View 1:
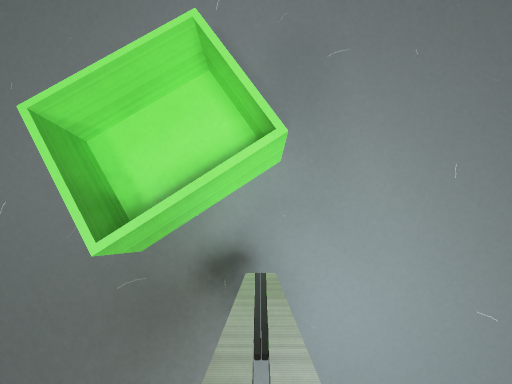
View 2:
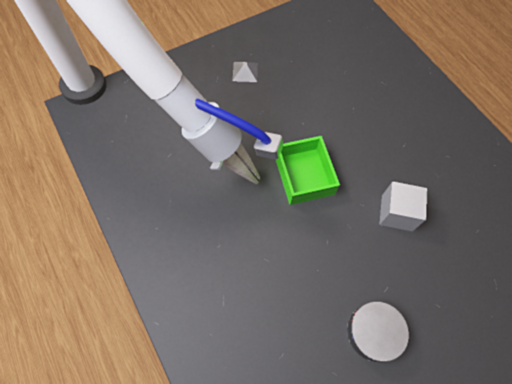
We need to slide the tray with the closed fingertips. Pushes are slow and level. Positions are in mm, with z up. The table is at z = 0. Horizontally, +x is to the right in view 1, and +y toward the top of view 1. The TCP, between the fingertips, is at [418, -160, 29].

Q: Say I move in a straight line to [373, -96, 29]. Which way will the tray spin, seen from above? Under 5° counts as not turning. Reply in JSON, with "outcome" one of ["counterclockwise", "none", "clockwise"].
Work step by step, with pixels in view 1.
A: The push goes from [260, 275] to [174, 146].
In view 1, it goes mostly up.
The center of mass is at [170, 141]. Projected to the push's height, it's at [161, 131].
The push's line passes through the center of mass.
Pushing up, through the center of mass, slides it with almost no turn.
Answer: {"outcome": "none"}
